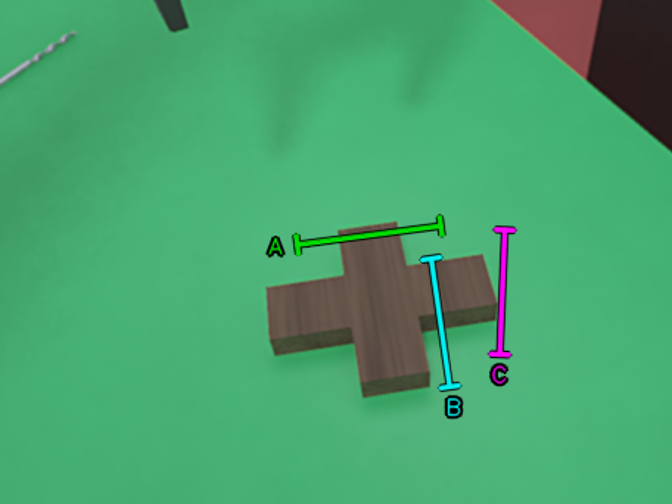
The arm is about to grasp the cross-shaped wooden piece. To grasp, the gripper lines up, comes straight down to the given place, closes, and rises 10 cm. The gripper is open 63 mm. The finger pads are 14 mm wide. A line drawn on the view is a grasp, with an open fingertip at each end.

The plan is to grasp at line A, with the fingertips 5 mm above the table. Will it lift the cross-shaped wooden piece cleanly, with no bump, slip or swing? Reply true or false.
true
